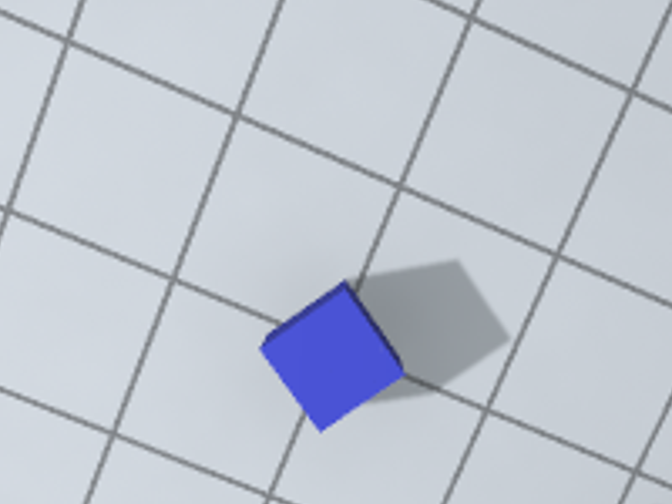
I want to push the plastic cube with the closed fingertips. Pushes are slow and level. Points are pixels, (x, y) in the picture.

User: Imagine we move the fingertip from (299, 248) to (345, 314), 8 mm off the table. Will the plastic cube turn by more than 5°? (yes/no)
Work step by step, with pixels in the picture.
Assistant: In the picture, it goes mostly down.
The center of mass is at (333, 353).
The push's line passes right of the center of mass.
Pushing down, right of the center of mass, turns it clockwise.
Answer: yes
